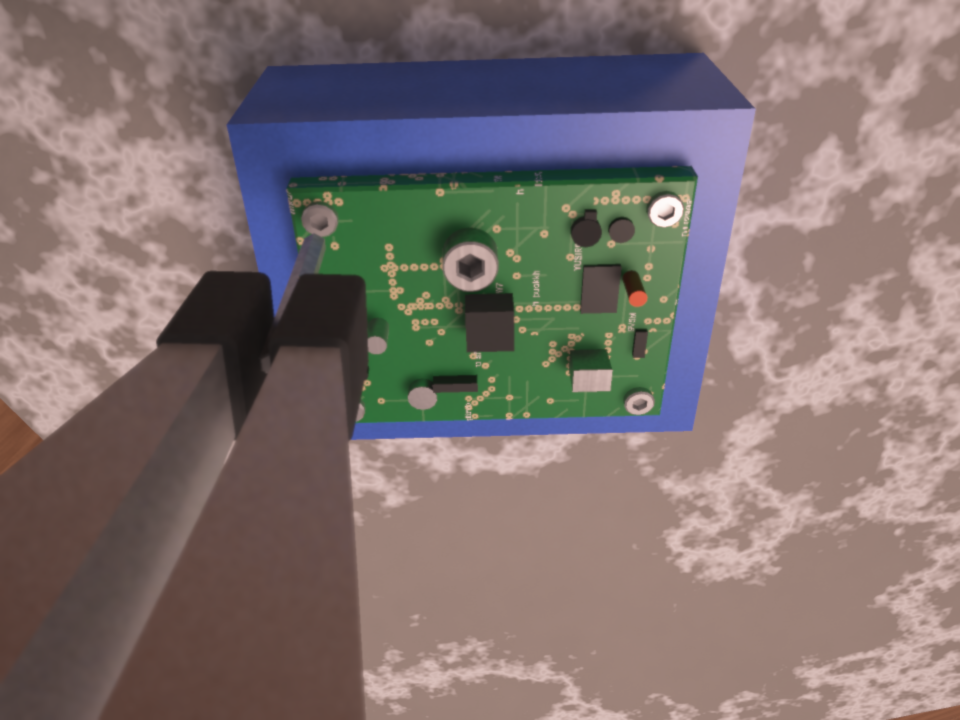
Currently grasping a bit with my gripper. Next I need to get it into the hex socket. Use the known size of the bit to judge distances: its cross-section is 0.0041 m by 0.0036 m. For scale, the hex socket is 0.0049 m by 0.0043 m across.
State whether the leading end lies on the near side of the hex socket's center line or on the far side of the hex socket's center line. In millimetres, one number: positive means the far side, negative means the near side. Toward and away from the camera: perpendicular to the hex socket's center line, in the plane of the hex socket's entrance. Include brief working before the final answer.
Leading end at (315, 243), hex socket at (470, 268)
Gap along the axis ≈ 1.4 mm
Pushed straight in, it lands at (316, 239)
Its miss has a component of 4.2 px to the near side
Scale that way ≈ 4.92 px/mm
Offset = 4.2 / 4.92 = 0.9 mm
So: -0.9
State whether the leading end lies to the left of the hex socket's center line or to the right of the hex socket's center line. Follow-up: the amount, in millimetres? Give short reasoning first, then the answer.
Leading end at (315, 243), hex socket at (470, 268)
Gap along the axis ≈ 1.4 mm
Pushed straight in, it lands at (316, 239)
Its miss has a component of 156.6 px left
Scale that way ≈ 5.63 px/mm
Offset = 156.6 / 5.63 = 27.8 mm
So: left, 27.8 mm
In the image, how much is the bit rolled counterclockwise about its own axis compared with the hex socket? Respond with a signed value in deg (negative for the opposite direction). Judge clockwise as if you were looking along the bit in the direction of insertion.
-4
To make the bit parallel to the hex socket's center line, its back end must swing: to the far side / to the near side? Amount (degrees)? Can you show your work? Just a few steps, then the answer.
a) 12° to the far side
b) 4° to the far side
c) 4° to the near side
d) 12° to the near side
If it were straight, the bit would be seen about 30° from end-on
It's seen about 26° from end-on
Its back end leans 30 - 26 = 4° to the near side, so its leading end points to the far side
So: b
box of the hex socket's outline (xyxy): [458, 256, 482, 279]
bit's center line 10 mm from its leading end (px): (306, 268)
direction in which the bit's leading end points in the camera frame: [-0.03, -0.54, 0.84]
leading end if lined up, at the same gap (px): (470, 272)
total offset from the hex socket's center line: 27.8 mm
